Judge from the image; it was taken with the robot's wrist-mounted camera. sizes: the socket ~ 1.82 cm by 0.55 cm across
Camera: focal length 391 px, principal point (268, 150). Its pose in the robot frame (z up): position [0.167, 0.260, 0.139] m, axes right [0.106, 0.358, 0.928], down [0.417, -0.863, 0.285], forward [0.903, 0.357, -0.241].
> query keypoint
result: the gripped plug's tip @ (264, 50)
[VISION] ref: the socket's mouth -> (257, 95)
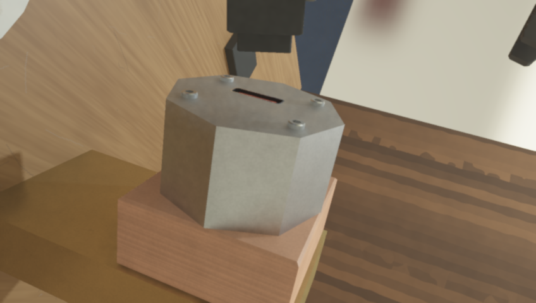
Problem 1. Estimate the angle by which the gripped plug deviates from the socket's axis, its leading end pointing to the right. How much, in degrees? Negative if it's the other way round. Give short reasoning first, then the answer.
Leading end at (264, 50)
10 mm back along its center line: (265, 19)
If it were straight, that would be at (269, 19)
The difference has a component of 3.9 px to the left
At about 3.1 px/mm, that's 3.9 / 3.1 = 1.3 mm
Its rear end leans asin(1.3 / 10) = 7° that way, so its leading end points to the right
Answer: +7
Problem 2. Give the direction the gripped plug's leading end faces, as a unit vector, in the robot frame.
[0.78, -0.61, 0.10]
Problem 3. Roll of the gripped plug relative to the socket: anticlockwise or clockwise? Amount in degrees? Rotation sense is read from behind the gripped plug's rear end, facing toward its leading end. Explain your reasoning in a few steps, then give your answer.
Across its leading end, its midline runs from (237, 49) to (290, 51)
Matched to the socket, that would run from (239, 47) to (289, 53)
So it's rolled about 20° anticlockwise
Answer: anticlockwise, 20°
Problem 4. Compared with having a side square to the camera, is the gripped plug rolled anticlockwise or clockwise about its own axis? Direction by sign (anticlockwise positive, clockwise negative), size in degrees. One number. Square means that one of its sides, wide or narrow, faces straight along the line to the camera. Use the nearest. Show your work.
Across its leading end, its midline runs from (237, 49) to (290, 51)
Square to the camera, that would run from (237, 49) to (290, 51)
So it's rolled about 0°
Answer: 0
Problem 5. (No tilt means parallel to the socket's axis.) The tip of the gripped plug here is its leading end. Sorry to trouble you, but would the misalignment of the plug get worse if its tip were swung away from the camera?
Yes
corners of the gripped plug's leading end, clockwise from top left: (238, 47), (290, 49), (291, 53), (236, 51)
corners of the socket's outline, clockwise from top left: (230, 90), (236, 87), (283, 100), (279, 104)
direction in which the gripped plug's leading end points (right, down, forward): [-0.04, 0.88, 0.47]
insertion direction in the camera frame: [-0.17, 0.90, 0.41]
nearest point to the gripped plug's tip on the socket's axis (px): (264, 50)
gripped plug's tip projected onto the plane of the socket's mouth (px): (256, 95)
